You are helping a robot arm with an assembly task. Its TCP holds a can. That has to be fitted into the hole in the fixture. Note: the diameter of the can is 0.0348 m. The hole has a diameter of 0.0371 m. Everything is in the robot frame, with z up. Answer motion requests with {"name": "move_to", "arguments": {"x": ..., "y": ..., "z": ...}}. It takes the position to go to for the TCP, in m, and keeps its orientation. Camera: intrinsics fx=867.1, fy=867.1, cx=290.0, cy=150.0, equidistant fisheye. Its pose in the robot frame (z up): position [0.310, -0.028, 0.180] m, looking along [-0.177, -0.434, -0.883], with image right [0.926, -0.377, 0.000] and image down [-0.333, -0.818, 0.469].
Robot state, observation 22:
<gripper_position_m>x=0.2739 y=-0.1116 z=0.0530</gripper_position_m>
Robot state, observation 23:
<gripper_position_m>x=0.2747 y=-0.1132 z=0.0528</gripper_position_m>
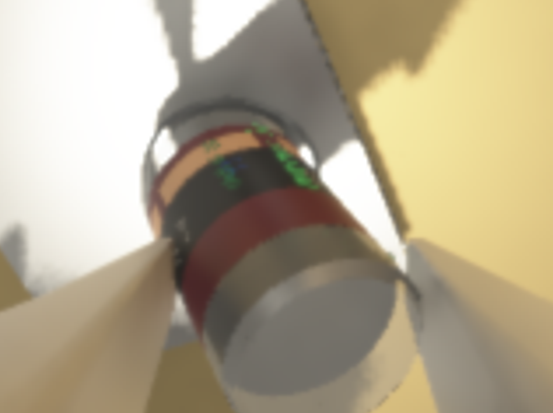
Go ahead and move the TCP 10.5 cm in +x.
{"name": "move_to", "arguments": {"x": 0.3797, "y": -0.1132, "z": 0.0528}}

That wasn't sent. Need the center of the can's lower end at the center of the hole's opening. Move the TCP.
{"name": "move_to", "arguments": {"x": 0.2750, "y": -0.1181, "z": 0.0447}}
